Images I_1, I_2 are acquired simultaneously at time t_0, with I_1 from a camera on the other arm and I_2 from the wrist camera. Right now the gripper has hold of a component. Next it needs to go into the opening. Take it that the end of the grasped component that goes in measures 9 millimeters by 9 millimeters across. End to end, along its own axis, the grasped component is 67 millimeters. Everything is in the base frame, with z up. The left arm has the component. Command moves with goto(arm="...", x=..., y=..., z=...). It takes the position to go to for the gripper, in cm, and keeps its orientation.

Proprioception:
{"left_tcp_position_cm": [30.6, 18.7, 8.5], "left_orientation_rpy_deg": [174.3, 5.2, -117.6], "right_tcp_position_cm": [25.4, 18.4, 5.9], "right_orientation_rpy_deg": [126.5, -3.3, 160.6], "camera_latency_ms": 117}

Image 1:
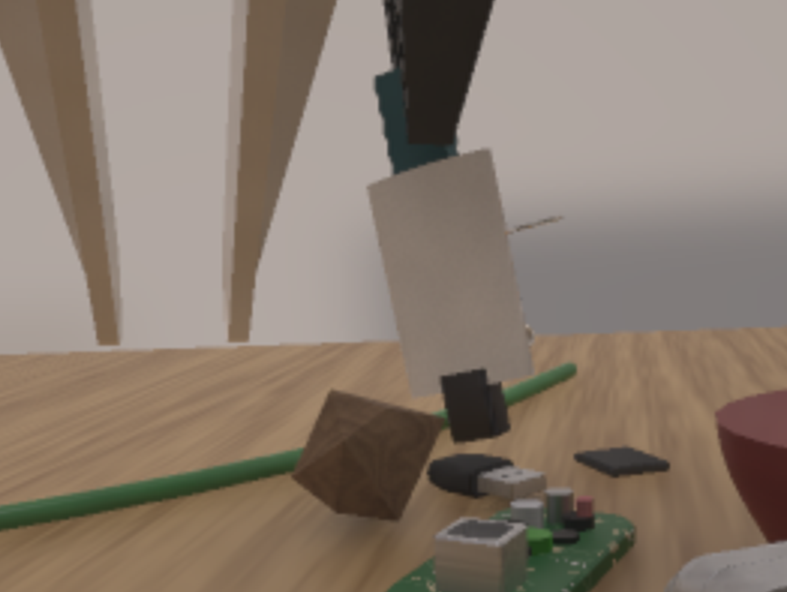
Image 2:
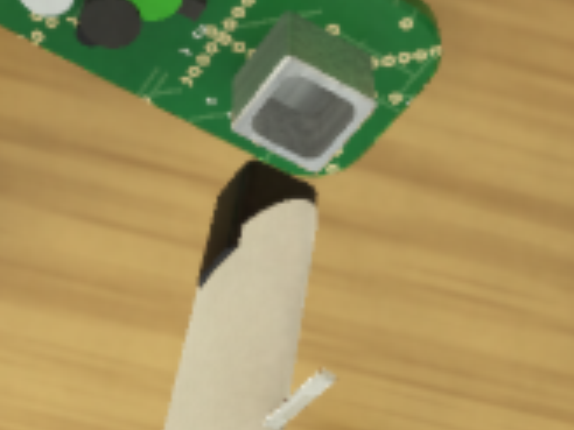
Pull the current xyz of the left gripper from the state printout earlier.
[30.6, 18.7, 8.5]
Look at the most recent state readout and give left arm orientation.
[174.3, 5.2, -117.6]
